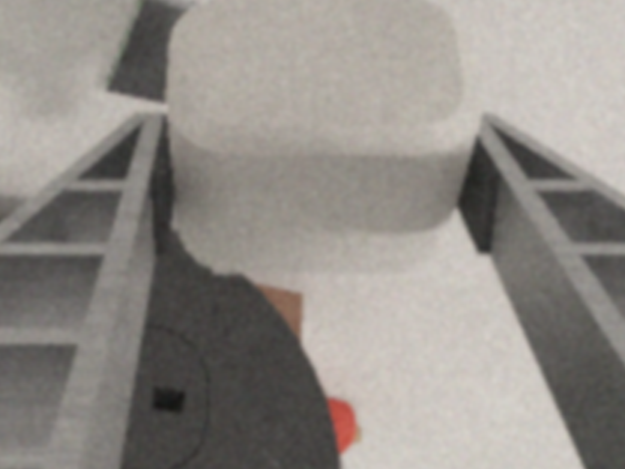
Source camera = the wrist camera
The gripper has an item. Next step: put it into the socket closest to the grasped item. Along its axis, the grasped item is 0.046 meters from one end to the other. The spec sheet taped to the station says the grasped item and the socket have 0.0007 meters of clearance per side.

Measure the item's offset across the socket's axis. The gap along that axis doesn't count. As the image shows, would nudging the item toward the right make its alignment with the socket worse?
Yes
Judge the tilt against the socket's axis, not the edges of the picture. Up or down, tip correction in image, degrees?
Up 9°
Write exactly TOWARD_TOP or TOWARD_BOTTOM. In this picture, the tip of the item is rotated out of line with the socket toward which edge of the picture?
TOWARD_BOTTOM
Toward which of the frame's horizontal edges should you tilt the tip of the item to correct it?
Toward the top edge
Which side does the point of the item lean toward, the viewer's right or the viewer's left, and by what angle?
The viewer's right, 23°
